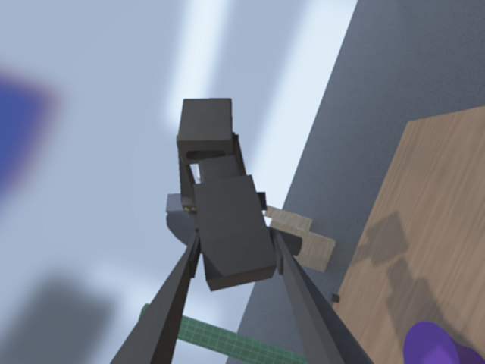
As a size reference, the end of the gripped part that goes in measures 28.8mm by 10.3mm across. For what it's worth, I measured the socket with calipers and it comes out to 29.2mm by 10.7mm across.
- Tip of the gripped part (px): [217, 161]

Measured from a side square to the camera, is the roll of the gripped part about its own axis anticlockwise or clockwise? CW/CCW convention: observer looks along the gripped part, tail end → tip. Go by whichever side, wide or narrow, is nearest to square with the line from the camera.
Clockwise

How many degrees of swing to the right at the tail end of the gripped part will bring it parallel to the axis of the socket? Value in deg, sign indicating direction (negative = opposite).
-9.9

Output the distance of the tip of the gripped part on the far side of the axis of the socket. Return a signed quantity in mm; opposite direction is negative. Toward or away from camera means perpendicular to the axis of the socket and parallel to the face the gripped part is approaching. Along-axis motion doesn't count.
-1.6
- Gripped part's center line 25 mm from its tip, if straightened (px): [217, 190]

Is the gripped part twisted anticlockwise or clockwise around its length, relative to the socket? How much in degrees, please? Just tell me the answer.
0.6° anticlockwise
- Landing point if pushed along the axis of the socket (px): [218, 155]

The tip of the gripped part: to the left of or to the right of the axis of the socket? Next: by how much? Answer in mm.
8.3 mm right
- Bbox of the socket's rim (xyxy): [185, 150, 226, 160]
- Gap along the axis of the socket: 6.3 mm
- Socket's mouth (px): [206, 155]
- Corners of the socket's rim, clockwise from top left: [185, 151], [226, 150], [226, 160], [187, 160]
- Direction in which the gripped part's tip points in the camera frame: [-0.21, -0.81, 0.55]
